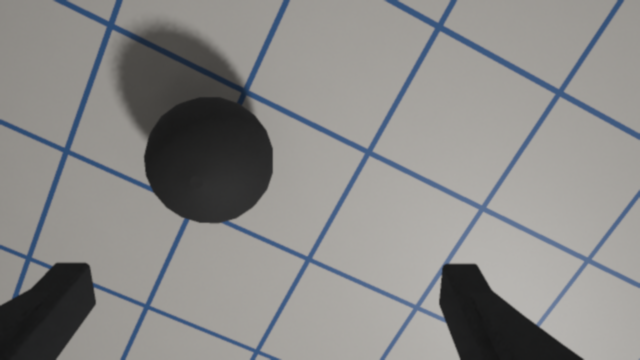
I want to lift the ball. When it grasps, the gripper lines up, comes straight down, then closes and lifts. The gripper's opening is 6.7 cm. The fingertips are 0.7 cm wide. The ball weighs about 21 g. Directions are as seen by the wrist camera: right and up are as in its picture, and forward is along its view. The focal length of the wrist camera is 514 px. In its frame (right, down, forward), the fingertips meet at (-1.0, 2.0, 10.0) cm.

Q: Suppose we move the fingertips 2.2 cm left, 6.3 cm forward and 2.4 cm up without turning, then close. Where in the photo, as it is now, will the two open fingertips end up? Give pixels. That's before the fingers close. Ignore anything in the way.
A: (112, 166) and (323, 167)

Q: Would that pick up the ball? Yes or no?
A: Yes

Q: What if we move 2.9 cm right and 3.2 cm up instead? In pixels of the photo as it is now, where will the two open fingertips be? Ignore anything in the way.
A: (244, 120) and (590, 121)

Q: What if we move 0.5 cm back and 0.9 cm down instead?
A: (81, 338) and (446, 338)

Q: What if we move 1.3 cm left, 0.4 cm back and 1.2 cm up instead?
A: (13, 224) and (372, 225)
